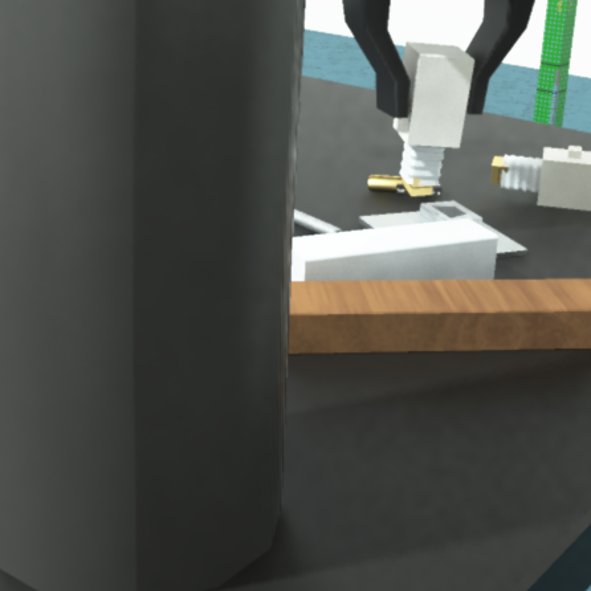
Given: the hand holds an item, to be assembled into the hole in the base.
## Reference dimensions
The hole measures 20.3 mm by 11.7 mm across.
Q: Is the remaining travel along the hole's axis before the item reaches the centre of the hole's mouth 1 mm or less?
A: no
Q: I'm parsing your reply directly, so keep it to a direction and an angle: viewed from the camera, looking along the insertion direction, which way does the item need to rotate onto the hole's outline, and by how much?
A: counterclockwise 13°
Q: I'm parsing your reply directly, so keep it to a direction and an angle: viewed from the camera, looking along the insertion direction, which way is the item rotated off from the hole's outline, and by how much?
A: clockwise 13°
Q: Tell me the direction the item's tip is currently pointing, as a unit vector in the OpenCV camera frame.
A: [-0.13, 0.90, 0.41]
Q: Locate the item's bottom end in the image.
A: (417, 189)
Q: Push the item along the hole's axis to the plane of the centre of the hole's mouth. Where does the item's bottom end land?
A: (415, 211)
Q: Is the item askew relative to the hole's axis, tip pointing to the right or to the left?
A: left
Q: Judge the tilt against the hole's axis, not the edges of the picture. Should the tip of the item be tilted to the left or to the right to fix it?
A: The tip should be tilted to the right.
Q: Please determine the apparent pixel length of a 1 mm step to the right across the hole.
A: 2.1
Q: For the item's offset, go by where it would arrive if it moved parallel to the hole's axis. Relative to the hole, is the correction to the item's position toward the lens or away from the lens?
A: Away from the lens
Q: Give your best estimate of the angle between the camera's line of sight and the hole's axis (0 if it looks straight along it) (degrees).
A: 73
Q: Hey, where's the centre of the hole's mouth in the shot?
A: (451, 210)
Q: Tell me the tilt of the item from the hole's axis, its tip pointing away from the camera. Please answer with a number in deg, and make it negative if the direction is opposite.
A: +3
